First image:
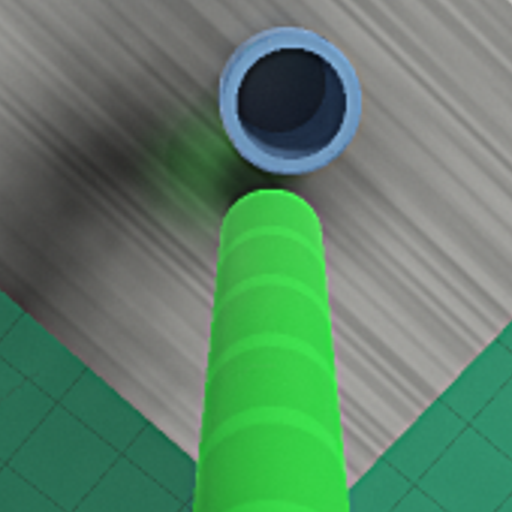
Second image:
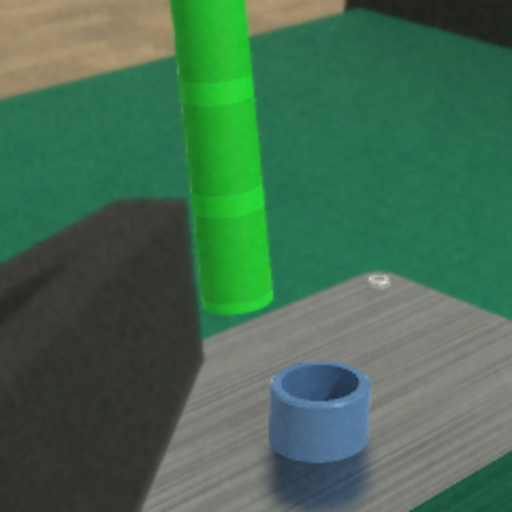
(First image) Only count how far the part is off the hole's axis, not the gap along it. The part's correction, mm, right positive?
2.8 mm
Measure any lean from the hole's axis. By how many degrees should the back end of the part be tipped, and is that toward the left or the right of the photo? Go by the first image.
3°, toward the right.
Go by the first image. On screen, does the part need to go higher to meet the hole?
Yes
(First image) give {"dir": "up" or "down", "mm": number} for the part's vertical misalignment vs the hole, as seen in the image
{"dir": "down", "mm": 12.7}
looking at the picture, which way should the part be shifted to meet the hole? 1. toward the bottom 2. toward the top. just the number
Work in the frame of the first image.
2
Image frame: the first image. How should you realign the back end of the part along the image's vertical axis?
Tilt it up
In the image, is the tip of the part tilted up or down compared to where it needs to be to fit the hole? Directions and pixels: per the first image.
up
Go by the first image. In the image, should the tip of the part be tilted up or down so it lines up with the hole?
down
